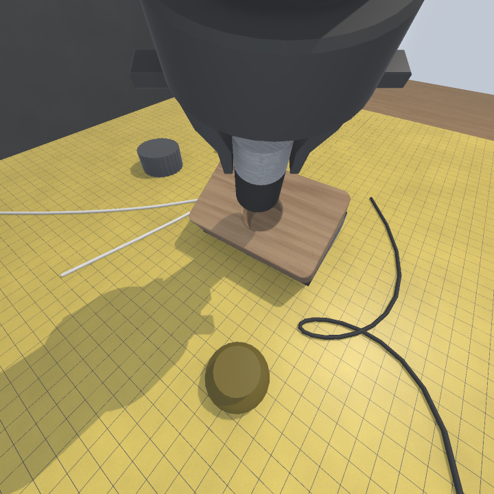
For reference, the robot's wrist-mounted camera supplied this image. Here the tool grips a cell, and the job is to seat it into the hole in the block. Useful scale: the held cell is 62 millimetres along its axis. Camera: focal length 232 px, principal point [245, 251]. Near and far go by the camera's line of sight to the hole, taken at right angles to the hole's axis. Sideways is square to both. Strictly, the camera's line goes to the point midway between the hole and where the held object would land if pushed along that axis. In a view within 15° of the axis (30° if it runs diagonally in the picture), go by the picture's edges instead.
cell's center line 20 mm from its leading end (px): [259, 176]
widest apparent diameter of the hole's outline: 40 px
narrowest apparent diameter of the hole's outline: 36 px
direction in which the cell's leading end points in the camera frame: [0.00, 0.31, 0.95]
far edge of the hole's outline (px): [253, 196]

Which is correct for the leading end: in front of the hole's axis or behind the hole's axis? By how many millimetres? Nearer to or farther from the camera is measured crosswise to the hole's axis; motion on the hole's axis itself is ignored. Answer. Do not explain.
4.6 mm behind

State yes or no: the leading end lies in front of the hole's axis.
no
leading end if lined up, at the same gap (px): [255, 200]
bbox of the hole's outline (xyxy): [242, 193, 281, 230]

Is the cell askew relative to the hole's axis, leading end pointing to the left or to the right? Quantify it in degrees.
16 deg left

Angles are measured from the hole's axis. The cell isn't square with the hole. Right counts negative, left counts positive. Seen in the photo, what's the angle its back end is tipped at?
-16°
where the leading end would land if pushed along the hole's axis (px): [263, 205]
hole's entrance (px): [261, 211]
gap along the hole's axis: 22.0 mm
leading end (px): [257, 193]
